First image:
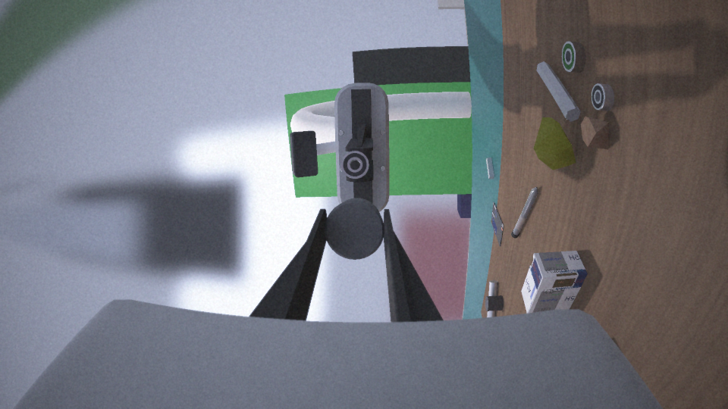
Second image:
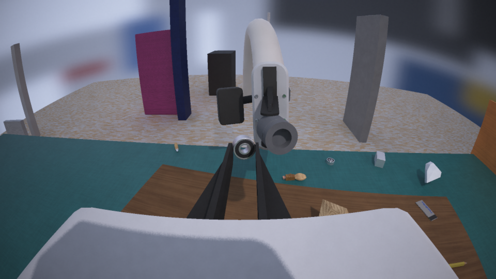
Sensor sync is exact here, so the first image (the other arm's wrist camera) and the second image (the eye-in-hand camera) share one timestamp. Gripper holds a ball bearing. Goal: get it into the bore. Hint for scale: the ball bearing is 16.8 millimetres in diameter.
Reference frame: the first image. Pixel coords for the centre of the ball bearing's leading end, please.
(354, 164)

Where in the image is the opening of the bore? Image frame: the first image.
(356, 222)

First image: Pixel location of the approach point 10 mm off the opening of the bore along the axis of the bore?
(357, 221)

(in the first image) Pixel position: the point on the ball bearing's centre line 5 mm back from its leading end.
(355, 165)

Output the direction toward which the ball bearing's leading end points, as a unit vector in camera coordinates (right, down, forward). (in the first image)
[-0.01, 0.06, -1.00]

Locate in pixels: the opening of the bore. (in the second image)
(281, 138)

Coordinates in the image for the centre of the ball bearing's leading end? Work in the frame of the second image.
(242, 145)

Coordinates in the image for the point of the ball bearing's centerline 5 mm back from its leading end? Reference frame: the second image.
(244, 147)

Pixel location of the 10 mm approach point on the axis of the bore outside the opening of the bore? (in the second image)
(286, 142)

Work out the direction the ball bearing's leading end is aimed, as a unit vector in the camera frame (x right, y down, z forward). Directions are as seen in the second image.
[-0.19, -0.33, 0.93]

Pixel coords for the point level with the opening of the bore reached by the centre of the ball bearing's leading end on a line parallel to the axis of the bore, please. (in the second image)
(241, 141)

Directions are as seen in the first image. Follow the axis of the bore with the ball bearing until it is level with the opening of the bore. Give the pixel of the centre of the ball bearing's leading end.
(354, 163)

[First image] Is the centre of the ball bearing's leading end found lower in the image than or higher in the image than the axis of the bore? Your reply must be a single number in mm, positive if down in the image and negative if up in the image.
-34.3

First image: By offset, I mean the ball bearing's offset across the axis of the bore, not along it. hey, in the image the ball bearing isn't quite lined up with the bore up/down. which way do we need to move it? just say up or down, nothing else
down

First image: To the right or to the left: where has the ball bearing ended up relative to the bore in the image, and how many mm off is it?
To the left, 1.5 mm

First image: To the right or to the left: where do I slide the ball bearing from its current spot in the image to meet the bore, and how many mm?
To the right, 1.5 mm
